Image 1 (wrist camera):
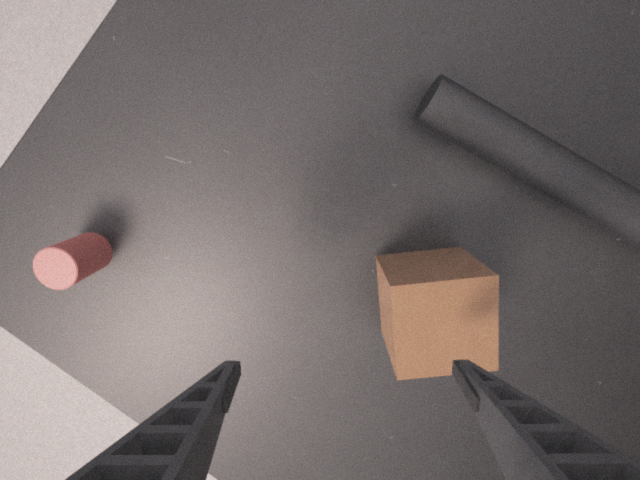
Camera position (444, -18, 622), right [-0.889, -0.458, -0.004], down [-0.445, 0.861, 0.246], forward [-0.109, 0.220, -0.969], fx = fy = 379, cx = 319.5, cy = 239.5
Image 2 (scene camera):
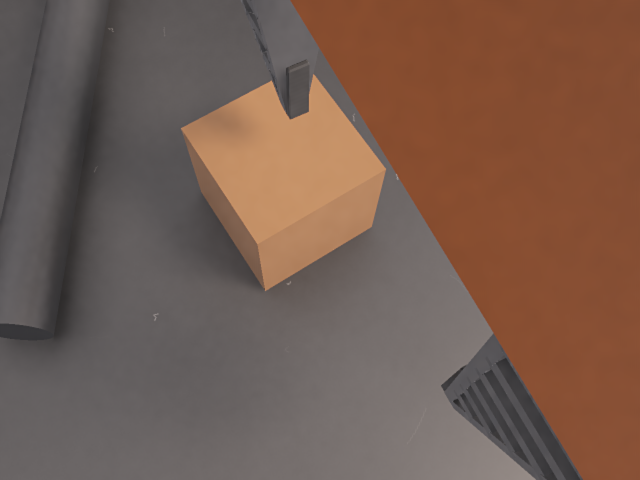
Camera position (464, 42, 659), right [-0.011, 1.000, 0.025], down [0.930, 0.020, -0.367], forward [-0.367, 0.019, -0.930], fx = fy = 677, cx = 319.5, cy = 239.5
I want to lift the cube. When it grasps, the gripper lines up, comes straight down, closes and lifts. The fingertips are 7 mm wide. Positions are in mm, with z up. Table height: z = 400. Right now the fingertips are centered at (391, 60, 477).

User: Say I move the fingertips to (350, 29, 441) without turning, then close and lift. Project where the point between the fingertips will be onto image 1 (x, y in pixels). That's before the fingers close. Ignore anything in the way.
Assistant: (440, 311)

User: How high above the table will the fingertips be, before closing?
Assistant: 41 mm

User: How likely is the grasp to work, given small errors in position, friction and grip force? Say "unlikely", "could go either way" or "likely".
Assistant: likely

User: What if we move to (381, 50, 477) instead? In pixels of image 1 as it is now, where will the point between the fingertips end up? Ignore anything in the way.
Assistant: (378, 357)

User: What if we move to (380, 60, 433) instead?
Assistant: (359, 329)

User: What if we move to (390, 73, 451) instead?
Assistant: (334, 358)

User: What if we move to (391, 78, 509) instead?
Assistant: (328, 455)

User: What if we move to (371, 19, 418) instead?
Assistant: (405, 263)

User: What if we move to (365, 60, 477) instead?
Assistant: (400, 391)

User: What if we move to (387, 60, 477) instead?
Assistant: (356, 371)

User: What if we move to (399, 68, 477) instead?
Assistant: (322, 373)
